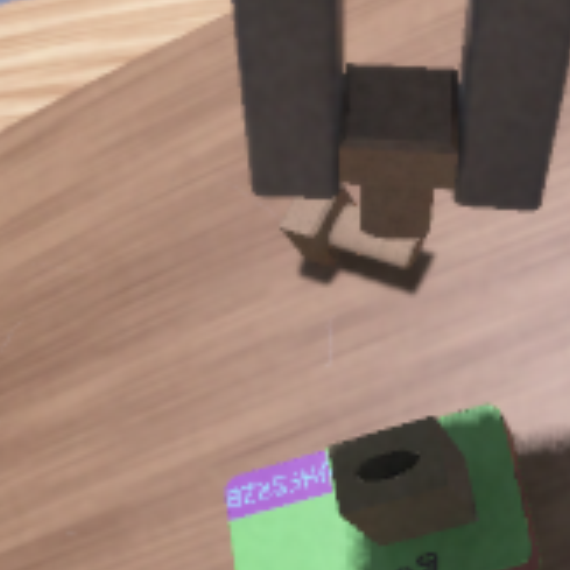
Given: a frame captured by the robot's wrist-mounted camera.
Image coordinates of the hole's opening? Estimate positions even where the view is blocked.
(386,465)
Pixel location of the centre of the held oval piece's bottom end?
(394,230)
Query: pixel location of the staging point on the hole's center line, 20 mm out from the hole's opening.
(348,427)
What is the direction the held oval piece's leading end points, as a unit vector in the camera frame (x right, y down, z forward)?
[0.03, 0.35, 0.94]
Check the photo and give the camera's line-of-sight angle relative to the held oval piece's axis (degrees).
35
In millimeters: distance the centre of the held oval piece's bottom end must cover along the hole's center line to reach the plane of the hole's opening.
28.1 mm
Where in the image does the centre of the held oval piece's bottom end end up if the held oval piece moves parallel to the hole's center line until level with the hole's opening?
(440,306)
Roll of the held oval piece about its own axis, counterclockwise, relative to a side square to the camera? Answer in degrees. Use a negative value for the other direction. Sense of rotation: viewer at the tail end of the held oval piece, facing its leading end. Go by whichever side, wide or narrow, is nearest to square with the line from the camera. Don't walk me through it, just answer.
0
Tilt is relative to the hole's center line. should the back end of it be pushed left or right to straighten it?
left
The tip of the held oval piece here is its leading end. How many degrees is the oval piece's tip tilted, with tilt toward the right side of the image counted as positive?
-19°
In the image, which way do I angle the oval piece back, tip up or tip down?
Tip up
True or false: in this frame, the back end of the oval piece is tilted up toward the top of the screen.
True
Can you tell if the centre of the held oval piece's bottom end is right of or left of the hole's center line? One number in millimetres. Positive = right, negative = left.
10.8
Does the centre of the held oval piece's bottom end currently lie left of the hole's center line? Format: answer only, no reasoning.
No
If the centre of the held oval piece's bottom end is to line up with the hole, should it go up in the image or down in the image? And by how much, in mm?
29.0 mm down
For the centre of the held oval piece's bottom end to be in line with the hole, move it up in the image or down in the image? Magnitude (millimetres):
29.0 mm down
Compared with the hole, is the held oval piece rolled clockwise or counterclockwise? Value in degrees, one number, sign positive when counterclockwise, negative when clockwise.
-13
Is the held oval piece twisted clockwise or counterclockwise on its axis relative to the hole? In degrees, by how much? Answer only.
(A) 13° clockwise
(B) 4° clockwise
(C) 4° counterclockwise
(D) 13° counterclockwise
A
